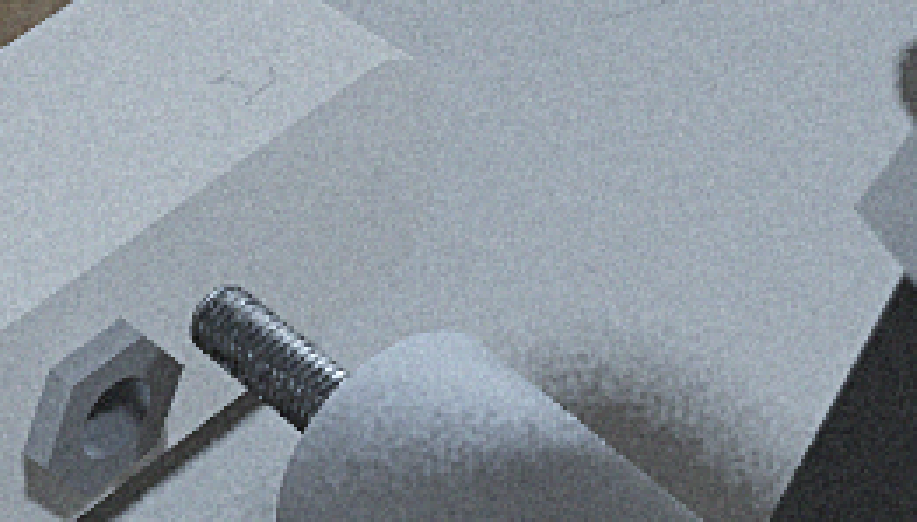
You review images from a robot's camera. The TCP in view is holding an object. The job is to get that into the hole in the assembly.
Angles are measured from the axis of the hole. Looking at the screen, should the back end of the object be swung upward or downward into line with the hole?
upward
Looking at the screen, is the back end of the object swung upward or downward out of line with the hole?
downward
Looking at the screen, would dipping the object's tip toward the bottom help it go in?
Yes
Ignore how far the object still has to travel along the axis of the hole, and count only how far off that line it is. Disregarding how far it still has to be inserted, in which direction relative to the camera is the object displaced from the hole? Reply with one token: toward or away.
toward
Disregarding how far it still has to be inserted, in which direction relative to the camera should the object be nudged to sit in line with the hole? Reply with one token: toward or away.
away
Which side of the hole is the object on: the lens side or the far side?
the lens side
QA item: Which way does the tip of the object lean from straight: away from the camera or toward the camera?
The tip leans 6° away from the camera.
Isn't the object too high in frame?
Yes
